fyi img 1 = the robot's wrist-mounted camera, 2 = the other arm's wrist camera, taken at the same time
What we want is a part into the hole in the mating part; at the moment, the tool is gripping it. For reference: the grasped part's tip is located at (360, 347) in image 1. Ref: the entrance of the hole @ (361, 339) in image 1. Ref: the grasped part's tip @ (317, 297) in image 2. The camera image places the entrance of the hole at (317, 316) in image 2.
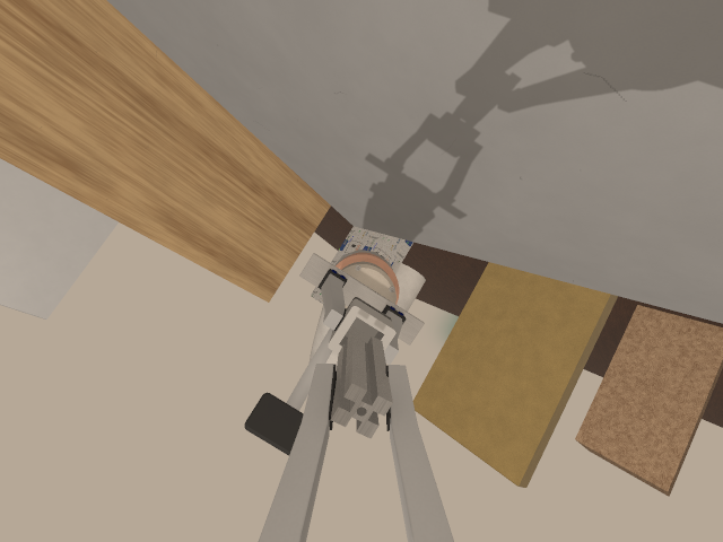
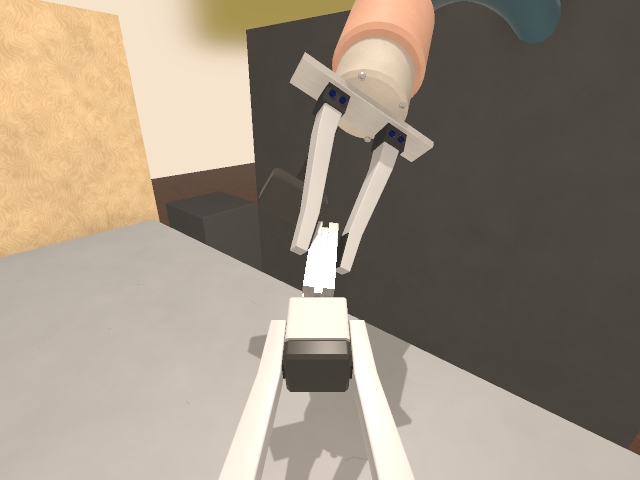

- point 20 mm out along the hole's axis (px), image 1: (361, 352)
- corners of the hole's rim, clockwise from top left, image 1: (356, 316), (384, 334), (366, 361), (339, 344)
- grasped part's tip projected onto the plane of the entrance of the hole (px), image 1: (360, 340)
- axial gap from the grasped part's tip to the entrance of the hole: 11.2 mm
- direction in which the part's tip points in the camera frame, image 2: [-0.08, 0.66, -0.74]
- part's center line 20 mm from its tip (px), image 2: (320, 267)
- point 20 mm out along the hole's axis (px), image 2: (318, 285)
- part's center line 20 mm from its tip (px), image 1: (360, 368)
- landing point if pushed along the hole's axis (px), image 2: (317, 315)
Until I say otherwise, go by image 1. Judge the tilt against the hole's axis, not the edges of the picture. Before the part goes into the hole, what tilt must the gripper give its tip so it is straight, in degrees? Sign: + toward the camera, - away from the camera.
-7.2°
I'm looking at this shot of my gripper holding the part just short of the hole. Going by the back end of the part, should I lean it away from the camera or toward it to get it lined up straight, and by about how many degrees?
Toward the camera, 7.2°
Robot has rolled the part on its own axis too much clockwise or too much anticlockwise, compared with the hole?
anticlockwise
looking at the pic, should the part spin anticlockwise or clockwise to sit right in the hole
clockwise
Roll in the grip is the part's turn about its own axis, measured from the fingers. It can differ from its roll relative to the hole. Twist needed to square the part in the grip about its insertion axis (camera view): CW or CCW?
CCW
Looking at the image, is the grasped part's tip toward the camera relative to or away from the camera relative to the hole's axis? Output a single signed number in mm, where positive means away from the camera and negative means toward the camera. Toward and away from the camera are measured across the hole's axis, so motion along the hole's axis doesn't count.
0.7
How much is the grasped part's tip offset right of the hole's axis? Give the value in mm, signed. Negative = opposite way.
-0.6
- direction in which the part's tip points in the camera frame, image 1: [-0.01, -0.21, 0.98]
